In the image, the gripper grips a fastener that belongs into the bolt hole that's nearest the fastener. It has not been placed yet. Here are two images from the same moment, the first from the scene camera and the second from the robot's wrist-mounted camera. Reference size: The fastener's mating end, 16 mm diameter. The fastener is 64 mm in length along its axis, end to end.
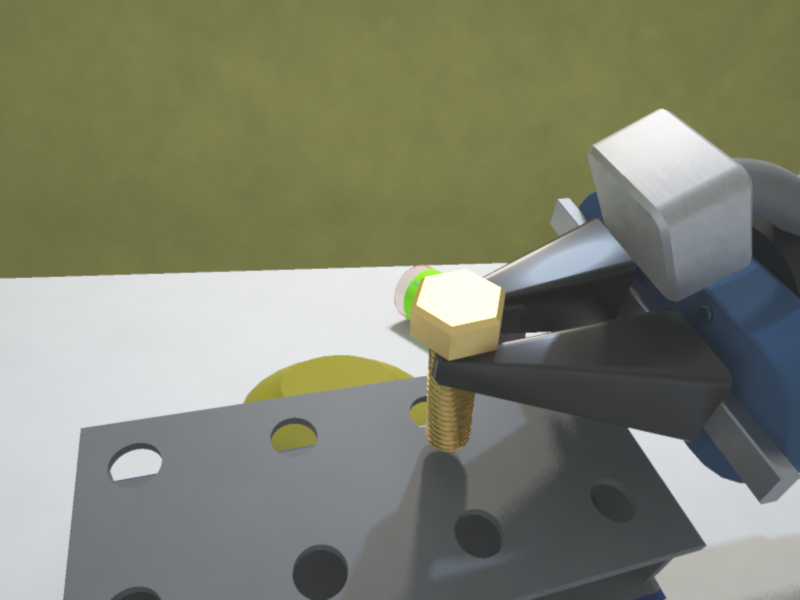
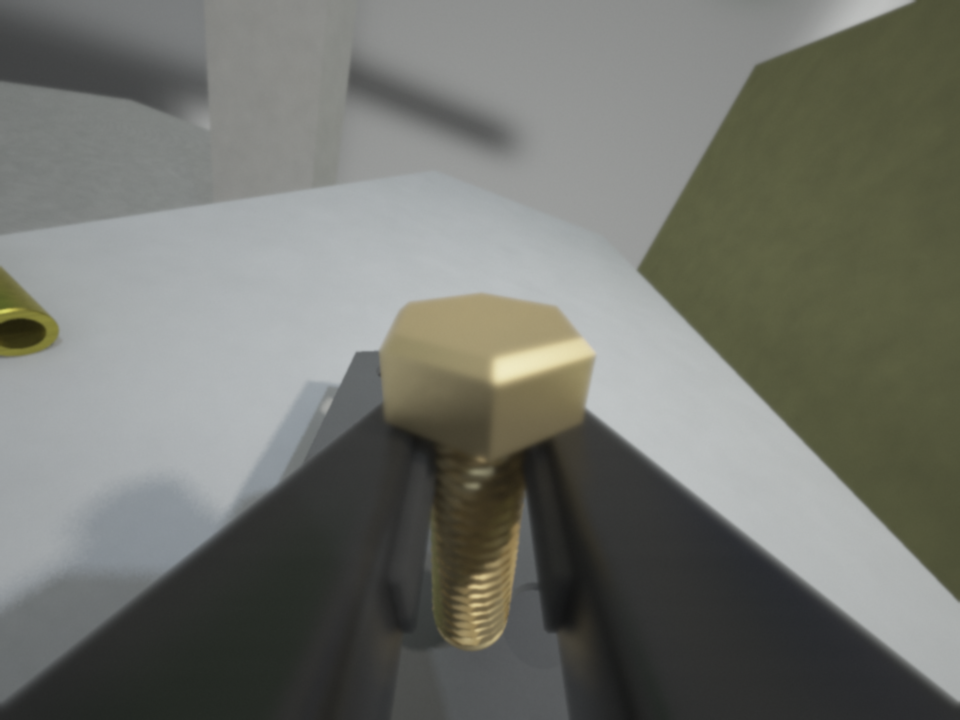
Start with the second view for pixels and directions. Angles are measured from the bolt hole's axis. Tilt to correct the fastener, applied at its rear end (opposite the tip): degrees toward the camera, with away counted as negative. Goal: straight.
7°
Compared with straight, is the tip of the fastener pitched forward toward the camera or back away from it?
The tip is pitched forward toward the camera.
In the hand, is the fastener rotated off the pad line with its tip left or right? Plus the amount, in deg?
Left, 2°
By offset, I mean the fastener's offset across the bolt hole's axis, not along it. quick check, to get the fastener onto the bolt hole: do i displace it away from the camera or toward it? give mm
away from the camera, 2 mm
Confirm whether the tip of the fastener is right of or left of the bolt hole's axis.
Left
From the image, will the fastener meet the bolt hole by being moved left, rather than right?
No
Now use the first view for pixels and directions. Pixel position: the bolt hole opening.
(431, 413)
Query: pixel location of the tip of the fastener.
(447, 434)
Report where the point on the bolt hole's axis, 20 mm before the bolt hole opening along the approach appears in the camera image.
(440, 379)
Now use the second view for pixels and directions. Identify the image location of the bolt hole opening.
(538, 621)
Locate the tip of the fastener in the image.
(471, 609)
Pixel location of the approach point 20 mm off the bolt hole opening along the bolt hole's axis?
(545, 574)
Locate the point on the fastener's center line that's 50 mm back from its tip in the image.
(481, 407)
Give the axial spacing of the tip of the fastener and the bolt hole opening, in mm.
7 mm
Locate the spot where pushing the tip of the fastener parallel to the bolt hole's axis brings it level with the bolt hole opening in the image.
(472, 624)
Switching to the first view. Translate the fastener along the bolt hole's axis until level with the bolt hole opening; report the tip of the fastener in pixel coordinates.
(443, 446)
